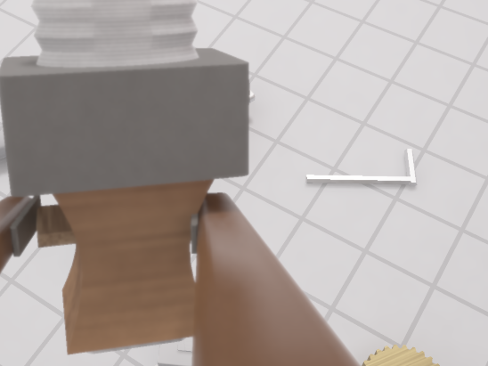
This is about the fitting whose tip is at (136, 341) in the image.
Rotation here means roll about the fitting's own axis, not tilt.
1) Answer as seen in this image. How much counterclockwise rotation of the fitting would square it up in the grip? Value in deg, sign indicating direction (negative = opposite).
-14.1
